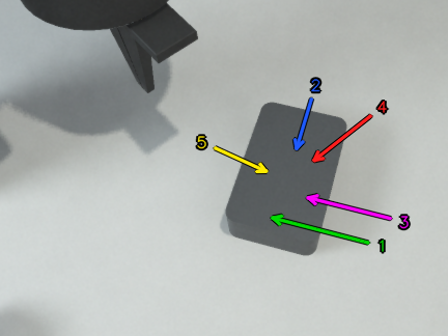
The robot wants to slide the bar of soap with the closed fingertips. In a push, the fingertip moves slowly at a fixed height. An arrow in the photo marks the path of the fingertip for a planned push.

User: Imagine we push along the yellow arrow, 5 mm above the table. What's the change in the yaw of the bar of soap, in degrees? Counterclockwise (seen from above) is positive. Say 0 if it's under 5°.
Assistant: 0

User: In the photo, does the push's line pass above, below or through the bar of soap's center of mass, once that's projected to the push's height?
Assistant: Through it

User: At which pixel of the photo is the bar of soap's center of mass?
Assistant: (288, 176)
